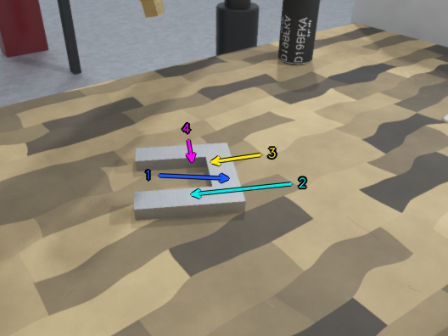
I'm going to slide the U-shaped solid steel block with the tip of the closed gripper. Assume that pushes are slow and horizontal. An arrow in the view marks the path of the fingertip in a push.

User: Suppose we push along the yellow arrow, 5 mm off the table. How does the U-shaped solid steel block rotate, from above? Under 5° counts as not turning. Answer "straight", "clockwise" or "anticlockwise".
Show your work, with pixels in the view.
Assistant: The push goes from (259, 155) to (212, 161).
In the view, it goes mostly left.
The center of mass is at (193, 177).
The push's line passes above the center of mass.
Pushing left, above the center of mass, turns it counterclockwise.
Answer: anticlockwise
